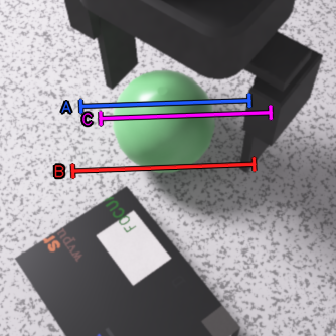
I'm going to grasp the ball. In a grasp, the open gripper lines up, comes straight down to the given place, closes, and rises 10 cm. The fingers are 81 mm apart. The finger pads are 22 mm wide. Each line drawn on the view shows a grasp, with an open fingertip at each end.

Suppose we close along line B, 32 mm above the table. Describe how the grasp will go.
A finger catches its edge, and pushes it aside.
